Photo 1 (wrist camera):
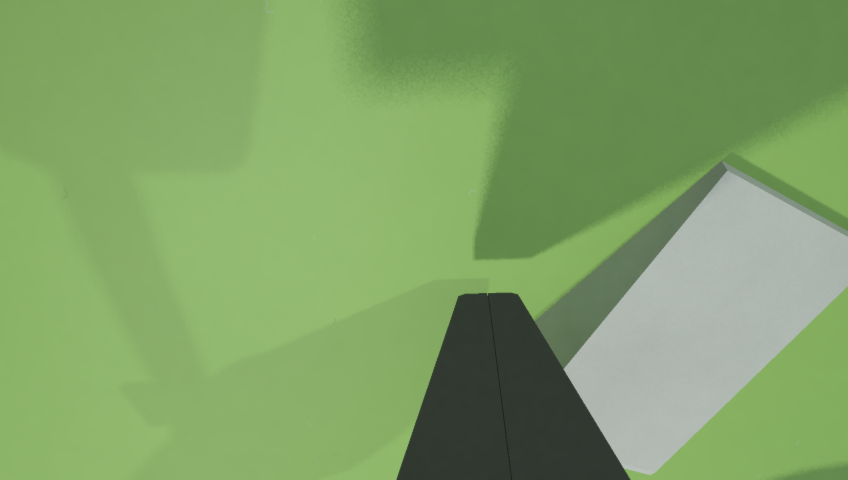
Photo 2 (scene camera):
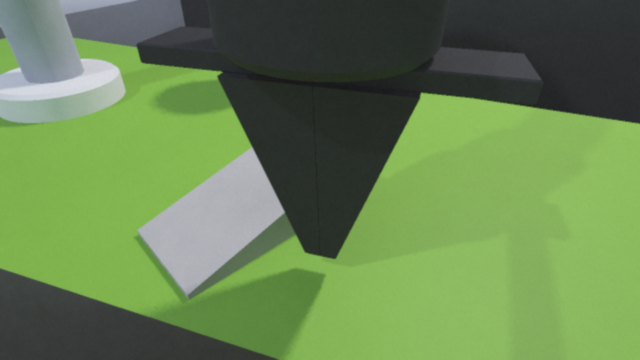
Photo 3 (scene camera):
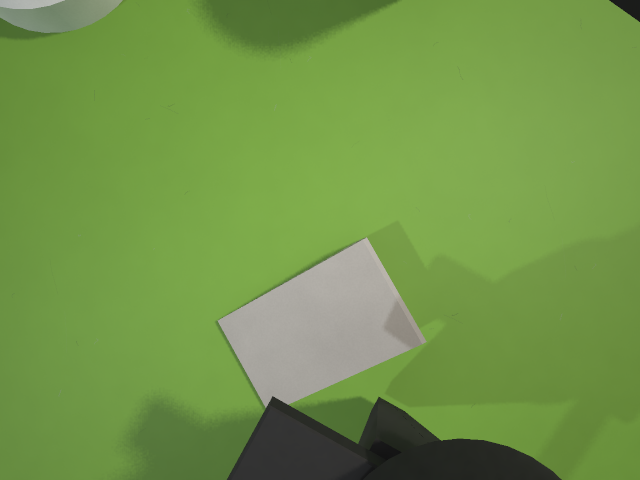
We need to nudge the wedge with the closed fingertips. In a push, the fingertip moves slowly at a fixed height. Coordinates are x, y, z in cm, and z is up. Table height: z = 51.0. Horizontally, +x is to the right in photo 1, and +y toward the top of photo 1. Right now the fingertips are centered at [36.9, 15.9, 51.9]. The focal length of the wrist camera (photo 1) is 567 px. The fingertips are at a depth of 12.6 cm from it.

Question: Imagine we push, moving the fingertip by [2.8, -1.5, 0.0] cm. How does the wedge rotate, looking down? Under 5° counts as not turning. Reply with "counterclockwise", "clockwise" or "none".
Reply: none

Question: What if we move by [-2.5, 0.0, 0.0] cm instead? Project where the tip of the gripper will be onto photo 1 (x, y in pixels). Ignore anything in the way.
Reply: [374, 300]

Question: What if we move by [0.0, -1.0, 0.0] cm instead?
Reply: [483, 326]

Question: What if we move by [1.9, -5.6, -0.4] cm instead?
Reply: [534, 406]
